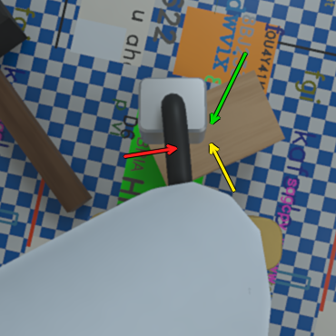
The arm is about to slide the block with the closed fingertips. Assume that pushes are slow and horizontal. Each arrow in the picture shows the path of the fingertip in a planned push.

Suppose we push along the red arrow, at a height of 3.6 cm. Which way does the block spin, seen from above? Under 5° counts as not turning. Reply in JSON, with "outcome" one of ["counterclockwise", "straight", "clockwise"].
{"outcome": "straight"}
